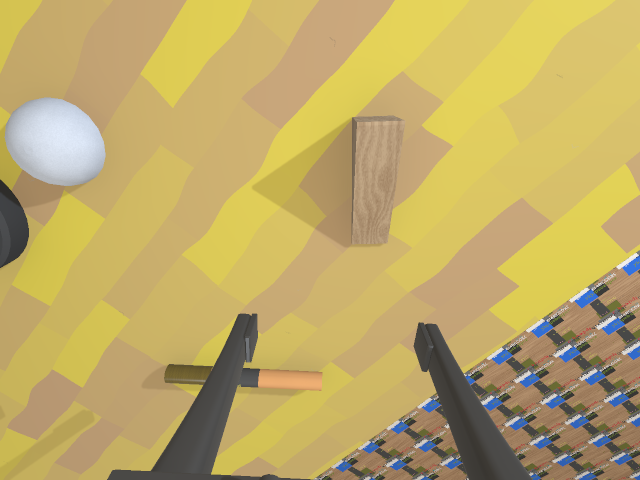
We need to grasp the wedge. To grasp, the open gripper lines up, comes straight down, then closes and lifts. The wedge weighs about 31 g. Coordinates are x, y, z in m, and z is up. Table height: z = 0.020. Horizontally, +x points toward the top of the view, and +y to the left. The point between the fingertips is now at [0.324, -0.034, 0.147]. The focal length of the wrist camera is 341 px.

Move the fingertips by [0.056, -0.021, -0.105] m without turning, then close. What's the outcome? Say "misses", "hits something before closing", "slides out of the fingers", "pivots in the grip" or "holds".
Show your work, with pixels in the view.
Open fingertips: [316, 145] and [420, 151]
Their height above the table: 0.022 m
Way in: clear.
The fingers overlap it by 0.012 m from their tips.
Width at the pads: 0.028 m
Once gripped, the pads press on it about 5° from head-on.
Weight: about 31 g
Center of mass: [373, 169], 0.015 m horizontally from the middle of where it's gripped
The pads can hold that.
Answer: holds

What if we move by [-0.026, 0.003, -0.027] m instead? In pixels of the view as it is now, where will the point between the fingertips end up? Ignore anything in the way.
[329, 336]

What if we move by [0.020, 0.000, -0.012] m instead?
[336, 273]

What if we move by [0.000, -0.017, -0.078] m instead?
[360, 248]

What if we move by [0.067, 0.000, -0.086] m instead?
[334, 133]
